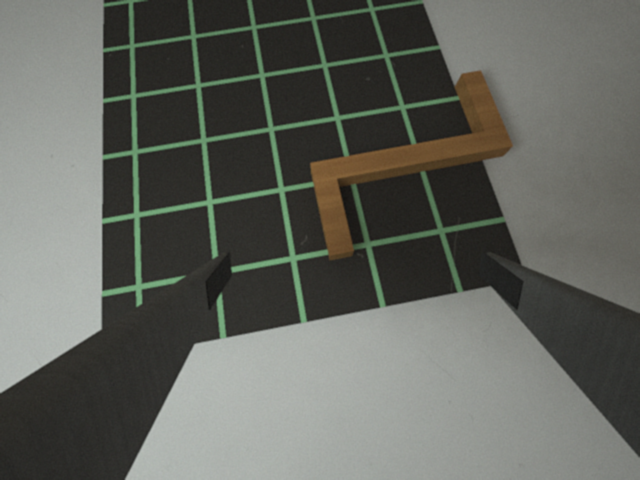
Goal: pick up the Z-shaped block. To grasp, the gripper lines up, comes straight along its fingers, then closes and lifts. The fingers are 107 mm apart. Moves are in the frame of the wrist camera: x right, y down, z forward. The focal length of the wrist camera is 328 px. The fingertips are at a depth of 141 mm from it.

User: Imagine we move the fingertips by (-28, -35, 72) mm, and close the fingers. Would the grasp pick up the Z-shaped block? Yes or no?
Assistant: Yes
